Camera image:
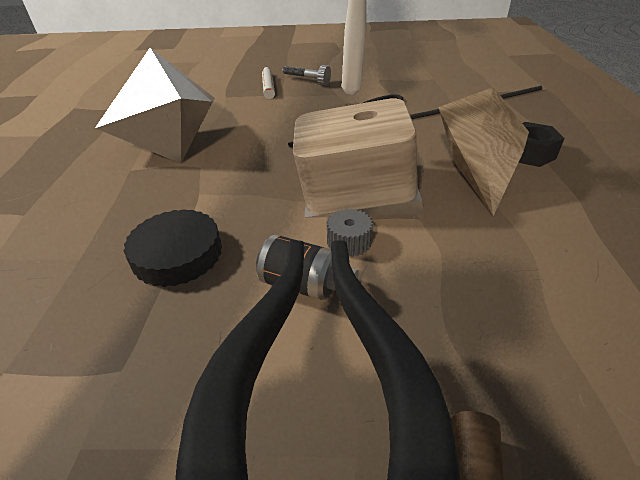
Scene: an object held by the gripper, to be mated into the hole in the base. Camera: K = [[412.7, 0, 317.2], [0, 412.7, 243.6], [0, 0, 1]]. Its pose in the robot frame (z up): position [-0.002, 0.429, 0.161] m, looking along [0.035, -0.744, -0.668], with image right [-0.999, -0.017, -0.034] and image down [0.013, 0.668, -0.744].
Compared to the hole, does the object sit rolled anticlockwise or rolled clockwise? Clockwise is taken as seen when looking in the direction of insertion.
clockwise
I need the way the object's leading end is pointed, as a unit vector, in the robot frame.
[0.04, -0.08, -1.00]
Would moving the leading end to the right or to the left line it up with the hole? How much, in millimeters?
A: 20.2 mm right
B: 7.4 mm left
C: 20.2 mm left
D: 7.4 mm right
D
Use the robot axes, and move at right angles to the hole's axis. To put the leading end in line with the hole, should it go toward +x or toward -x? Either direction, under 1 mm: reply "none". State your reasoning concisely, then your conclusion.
Move to the right ≈ 7.4 mm, along [-0.99, 0.01, 0.14]
Move away from the viewer ≈ -31.7 mm, along [-0.01, -1.00, 0.00]
x: 7.4 × -0.99 + -31.7 × -0.01 = -7.0 mm
Answer: -x
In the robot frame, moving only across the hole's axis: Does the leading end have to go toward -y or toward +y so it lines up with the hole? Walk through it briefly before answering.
Move to the right ≈ 7.4 mm, along [-0.99, 0.01, 0.14]
Move away from the viewer ≈ -31.7 mm, along [-0.01, -1.00, 0.00]
y: 7.4 × 0.01 + -31.7 × -1.0 = 31.8 mm
Answer: +y
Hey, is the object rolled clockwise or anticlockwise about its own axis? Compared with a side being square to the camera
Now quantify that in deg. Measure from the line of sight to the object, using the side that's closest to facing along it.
12° clockwise
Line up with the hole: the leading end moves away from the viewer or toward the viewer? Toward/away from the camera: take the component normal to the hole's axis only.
toward
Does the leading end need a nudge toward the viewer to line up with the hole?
yes
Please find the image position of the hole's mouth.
[365, 115]
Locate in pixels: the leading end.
[351, 92]
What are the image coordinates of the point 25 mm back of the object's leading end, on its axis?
[353, 54]
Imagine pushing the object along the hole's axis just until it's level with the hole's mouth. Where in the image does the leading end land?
[351, 96]
